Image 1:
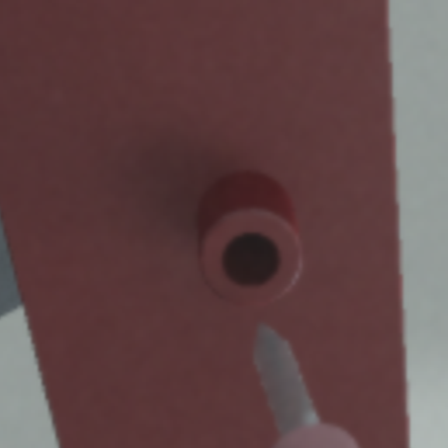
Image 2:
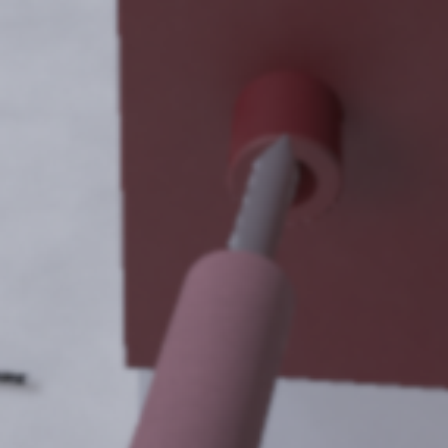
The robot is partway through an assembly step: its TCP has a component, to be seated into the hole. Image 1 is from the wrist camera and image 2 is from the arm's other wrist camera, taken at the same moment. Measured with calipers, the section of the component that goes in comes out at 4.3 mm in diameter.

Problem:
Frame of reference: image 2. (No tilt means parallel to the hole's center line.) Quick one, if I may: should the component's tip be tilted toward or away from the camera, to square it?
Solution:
Toward

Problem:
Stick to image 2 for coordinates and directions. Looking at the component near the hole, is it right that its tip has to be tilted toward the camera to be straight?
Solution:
Yes

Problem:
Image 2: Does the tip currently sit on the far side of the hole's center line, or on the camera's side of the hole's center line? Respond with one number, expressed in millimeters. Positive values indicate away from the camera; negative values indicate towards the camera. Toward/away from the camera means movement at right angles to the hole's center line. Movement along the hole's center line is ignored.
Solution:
-7.3
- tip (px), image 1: x=261, y=323
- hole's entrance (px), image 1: x=250, y=260
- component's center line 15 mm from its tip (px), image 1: x=287, y=396
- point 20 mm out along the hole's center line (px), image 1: x=261, y=344
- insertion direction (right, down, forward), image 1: [-0.06, -0.60, 0.80]
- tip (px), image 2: x=286, y=137
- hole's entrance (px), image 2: x=285, y=182
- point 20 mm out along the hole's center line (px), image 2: x=278, y=313
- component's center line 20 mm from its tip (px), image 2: x=252, y=251
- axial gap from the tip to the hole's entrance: 1.9 mm
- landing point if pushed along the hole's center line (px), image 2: x=286, y=126
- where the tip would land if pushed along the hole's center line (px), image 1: x=260, y=316
